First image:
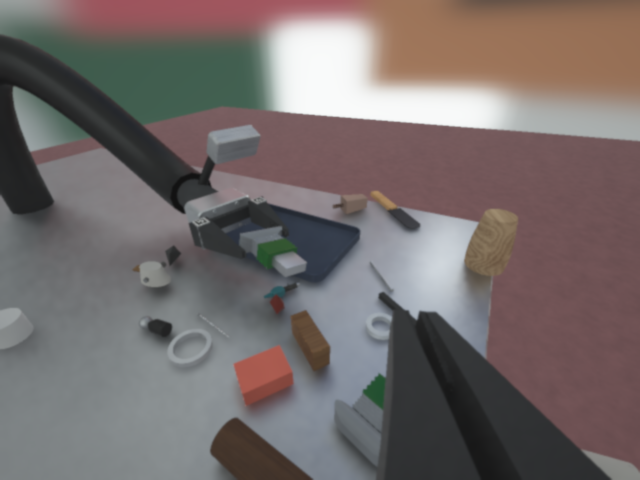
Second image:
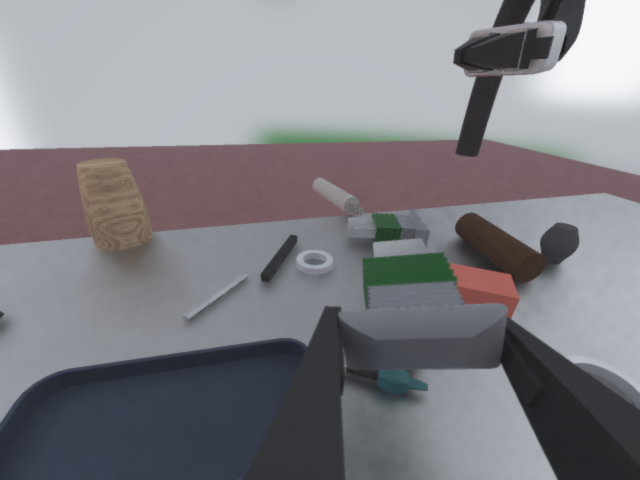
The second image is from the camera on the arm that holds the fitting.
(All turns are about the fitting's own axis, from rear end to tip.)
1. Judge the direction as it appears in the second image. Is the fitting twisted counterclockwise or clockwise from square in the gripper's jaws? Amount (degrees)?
11 deg counterclockwise
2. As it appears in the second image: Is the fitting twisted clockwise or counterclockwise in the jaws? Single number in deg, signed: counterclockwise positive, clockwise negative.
+11
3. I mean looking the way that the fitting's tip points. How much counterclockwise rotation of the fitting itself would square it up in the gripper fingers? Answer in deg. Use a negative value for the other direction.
-11
